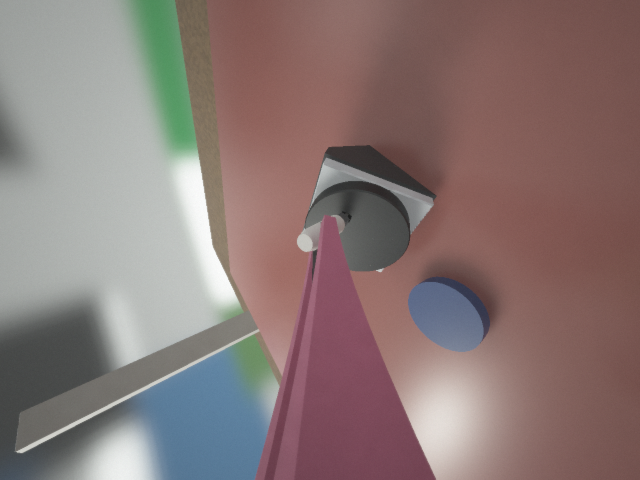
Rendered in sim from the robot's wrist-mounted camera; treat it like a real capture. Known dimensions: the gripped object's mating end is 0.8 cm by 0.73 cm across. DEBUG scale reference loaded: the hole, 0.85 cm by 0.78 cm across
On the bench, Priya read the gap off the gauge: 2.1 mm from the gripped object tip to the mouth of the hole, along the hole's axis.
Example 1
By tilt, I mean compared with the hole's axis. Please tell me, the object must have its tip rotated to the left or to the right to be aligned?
To the left.

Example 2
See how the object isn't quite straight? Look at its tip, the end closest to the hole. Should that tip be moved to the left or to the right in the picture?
Left

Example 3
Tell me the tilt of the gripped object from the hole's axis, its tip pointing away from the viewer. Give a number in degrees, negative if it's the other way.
16

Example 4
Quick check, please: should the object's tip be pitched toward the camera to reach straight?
Yes

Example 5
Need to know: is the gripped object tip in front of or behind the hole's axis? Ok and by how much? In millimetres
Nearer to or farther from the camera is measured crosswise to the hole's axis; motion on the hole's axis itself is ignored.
1 mm behind

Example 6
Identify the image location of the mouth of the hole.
[345, 217]

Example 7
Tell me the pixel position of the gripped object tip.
[343, 219]

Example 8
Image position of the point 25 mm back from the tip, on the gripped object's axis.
[327, 229]

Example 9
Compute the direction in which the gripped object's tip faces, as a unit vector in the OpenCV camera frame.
[0.49, -0.32, 0.81]

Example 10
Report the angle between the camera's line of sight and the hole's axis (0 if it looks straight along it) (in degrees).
36

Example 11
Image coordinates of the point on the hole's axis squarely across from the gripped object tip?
[345, 219]

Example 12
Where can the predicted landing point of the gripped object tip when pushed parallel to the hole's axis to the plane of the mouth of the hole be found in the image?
[344, 217]

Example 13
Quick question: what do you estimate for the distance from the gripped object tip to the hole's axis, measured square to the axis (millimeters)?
1
